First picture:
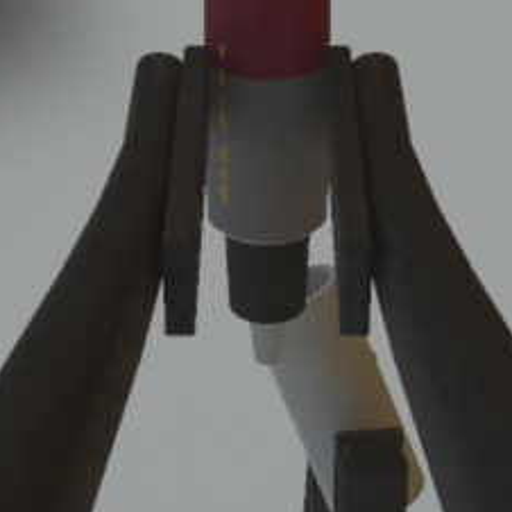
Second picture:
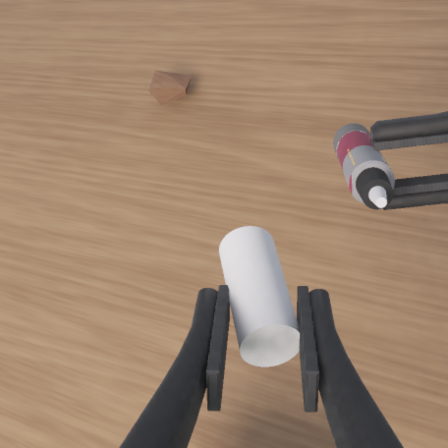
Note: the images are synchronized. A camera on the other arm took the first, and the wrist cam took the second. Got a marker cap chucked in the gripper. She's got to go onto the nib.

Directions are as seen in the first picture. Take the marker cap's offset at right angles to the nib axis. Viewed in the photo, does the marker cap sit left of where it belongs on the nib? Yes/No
No
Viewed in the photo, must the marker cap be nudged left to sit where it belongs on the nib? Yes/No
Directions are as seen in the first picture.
Yes
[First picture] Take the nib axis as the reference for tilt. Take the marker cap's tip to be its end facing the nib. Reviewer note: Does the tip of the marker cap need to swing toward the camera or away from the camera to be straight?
The tip needs to swing 8° toward the camera.
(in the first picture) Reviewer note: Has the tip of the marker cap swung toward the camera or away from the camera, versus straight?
The tip has swung 8° away from the camera.
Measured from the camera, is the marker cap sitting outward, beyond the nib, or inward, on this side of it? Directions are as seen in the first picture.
Outward
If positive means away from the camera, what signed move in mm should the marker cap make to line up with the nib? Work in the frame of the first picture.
-33 mm
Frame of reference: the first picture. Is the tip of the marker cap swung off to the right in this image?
No.
